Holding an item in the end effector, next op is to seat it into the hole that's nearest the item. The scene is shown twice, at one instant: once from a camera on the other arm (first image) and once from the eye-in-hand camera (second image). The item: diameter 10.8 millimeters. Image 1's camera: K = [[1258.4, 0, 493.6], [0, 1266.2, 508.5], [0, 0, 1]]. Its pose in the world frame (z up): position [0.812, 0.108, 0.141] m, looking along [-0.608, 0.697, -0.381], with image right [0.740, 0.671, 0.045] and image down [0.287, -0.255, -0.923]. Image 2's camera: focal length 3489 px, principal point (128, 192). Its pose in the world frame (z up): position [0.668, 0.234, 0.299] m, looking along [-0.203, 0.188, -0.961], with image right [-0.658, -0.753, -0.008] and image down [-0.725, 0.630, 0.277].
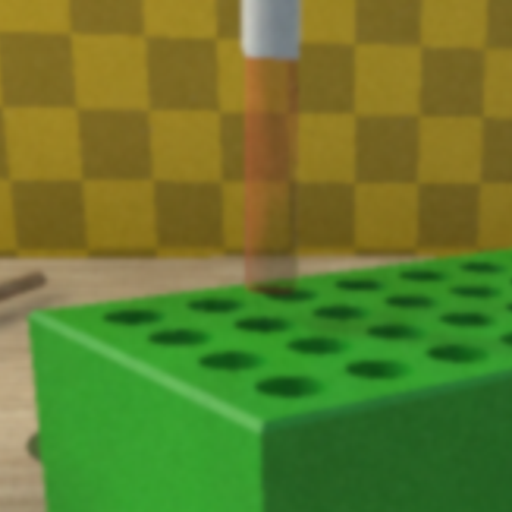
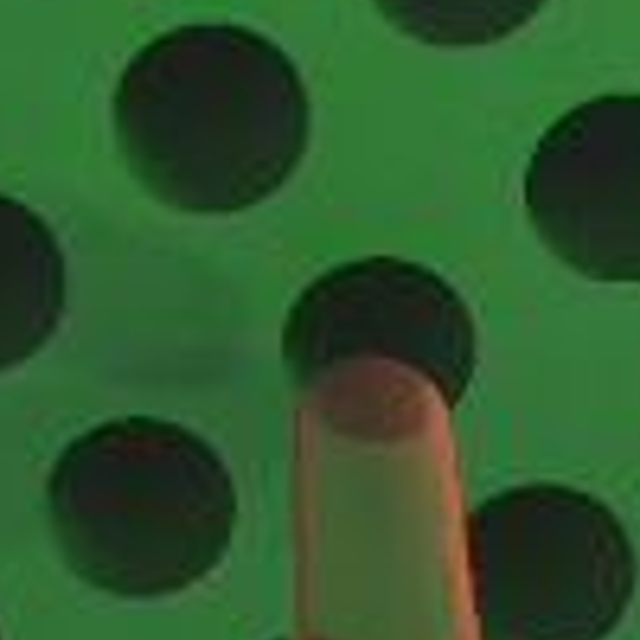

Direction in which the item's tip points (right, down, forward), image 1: [-0.06, 0.94, 0.33]
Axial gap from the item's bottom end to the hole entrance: 6.7 mm
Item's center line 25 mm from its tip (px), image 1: (271, 169)
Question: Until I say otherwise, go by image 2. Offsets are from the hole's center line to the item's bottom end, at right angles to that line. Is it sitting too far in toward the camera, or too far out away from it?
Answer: Too far out away from it
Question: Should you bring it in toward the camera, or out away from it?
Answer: In toward the camera
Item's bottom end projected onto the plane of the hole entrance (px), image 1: (271, 321)
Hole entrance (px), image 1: (265, 324)
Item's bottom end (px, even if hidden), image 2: (367, 425)
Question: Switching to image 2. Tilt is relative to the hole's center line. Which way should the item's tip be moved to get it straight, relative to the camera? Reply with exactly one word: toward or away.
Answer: away
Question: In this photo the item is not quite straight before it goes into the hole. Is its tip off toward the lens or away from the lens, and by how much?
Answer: Toward the lens, 2.9°
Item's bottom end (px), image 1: (270, 290)
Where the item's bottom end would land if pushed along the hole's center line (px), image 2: (361, 392)
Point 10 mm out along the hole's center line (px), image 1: (264, 277)
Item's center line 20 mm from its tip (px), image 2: (377, 553)
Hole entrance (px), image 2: (378, 350)
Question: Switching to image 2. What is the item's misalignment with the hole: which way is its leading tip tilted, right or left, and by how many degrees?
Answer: Right, 1.9 degrees
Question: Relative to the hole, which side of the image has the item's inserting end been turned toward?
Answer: Right
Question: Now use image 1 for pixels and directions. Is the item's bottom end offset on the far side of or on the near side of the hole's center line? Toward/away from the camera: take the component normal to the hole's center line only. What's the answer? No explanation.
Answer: Far side
